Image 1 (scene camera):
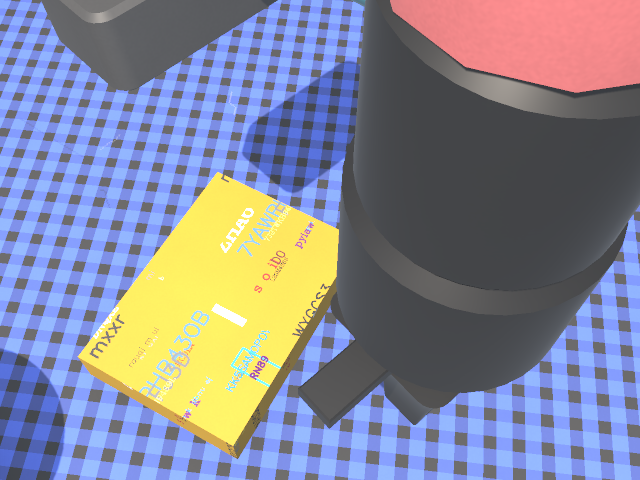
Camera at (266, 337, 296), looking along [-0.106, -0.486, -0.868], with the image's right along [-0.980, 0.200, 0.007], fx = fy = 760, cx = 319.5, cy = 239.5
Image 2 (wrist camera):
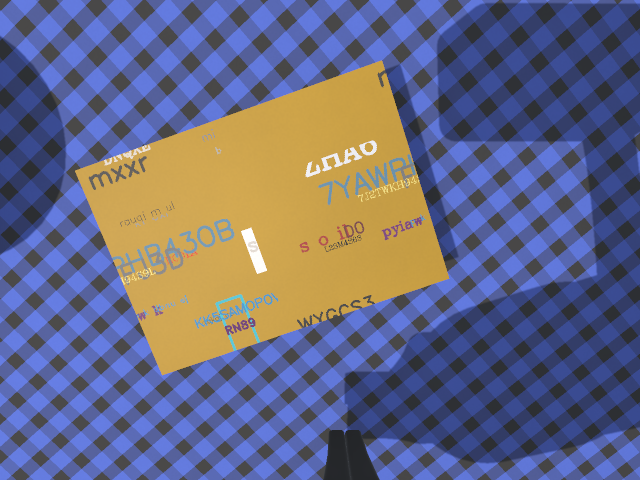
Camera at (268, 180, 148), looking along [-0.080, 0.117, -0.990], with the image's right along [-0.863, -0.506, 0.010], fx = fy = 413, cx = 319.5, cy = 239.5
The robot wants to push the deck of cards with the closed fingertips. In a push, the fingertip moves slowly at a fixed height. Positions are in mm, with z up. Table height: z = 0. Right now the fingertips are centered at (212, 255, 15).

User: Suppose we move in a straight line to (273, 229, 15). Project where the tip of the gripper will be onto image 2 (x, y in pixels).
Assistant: (227, 301)

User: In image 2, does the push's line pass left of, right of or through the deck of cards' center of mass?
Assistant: Left of it

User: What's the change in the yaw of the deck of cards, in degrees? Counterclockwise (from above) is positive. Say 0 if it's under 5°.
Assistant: -21
